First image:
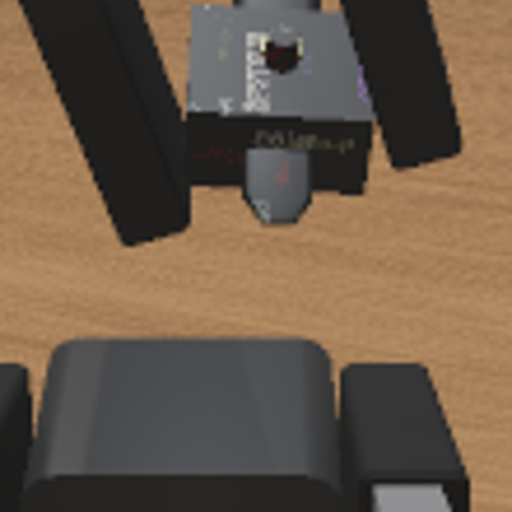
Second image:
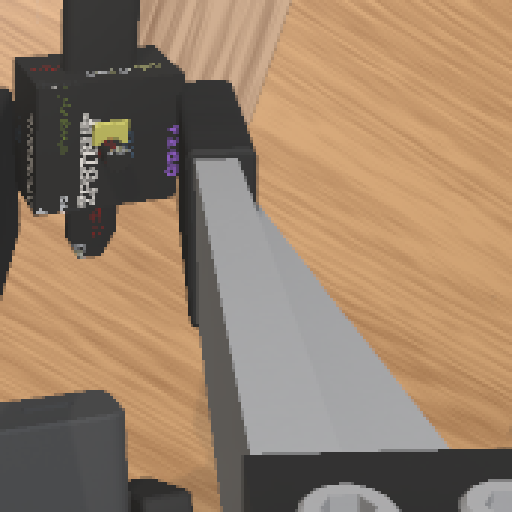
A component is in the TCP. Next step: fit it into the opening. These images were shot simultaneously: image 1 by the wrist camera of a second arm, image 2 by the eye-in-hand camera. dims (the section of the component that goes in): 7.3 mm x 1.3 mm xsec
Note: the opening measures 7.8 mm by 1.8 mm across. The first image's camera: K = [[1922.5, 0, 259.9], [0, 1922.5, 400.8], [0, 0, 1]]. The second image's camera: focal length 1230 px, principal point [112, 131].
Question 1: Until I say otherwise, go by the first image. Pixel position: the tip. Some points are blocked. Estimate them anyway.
[277, 223]
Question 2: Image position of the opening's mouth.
[219, 400]
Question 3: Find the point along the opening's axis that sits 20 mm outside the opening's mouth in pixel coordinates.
[223, 303]
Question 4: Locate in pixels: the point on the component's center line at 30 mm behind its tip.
[276, 39]
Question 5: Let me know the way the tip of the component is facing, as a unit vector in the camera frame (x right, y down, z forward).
[0.00, 0.75, -0.66]
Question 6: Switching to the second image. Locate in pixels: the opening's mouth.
[47, 407]
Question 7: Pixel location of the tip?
[89, 256]
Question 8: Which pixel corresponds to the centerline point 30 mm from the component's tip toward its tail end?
[98, 56]
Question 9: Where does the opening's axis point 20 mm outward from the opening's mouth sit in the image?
[40, 273]
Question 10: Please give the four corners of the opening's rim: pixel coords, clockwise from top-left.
[20, 409], [71, 401], [74, 405], [22, 413]
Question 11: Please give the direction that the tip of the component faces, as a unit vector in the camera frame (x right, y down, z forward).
[-0.05, 0.90, 0.43]
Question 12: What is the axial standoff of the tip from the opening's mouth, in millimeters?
24 mm
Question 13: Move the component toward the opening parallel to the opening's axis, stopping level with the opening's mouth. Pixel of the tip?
[98, 418]
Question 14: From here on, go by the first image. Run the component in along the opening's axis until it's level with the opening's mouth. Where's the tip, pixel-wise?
[279, 330]
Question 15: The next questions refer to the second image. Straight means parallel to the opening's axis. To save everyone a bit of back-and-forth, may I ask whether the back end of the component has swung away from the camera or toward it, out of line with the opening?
Toward
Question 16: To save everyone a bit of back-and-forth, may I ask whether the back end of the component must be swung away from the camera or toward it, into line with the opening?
Away
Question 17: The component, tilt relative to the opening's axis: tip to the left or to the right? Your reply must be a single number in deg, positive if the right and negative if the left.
-4
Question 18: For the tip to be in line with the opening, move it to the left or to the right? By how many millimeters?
Left, 7 mm
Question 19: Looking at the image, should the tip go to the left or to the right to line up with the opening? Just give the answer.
Left
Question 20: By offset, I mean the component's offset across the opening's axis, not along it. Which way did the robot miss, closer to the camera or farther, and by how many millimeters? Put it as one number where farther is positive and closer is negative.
-6 mm
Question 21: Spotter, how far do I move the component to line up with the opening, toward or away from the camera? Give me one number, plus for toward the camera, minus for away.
-6 mm
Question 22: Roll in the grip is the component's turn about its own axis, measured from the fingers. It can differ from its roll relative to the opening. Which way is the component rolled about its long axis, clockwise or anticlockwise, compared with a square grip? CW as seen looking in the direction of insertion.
Anticlockwise
